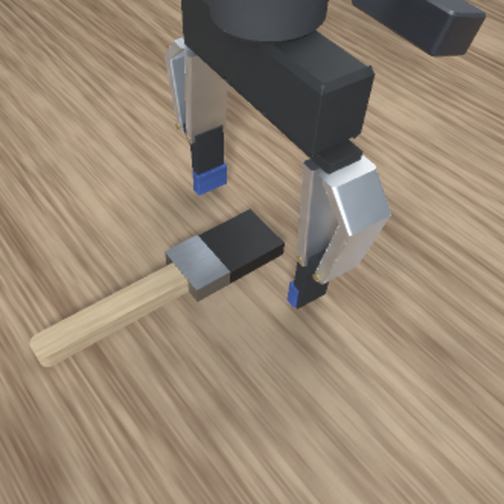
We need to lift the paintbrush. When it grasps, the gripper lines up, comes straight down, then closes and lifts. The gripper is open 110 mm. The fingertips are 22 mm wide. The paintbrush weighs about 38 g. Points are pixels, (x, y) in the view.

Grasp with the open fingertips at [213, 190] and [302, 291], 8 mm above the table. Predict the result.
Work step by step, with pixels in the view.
Way in: clear.
The fingers overlap it by 4 mm from their tips.
Width at the pads: 40 mm
Once gripped, the pads press on it head-on.
Weight: about 38 g
Center of mass: [179, 277], 62 mm horizontally from the middle of where it's gripped
The pads can hold that.
Answer: It's held firmly, and lifts cleanly.
